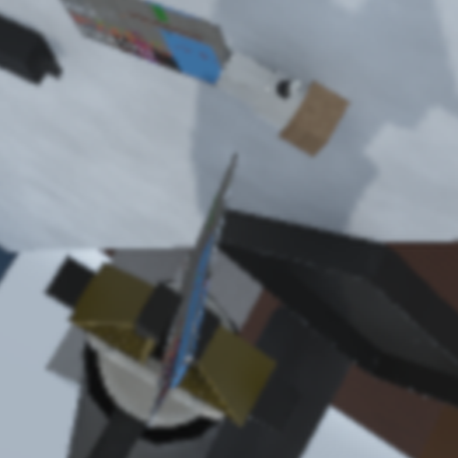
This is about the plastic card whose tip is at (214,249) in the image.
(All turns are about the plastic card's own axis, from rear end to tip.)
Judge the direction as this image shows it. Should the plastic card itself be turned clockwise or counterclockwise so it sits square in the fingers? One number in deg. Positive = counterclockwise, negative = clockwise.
-16.2
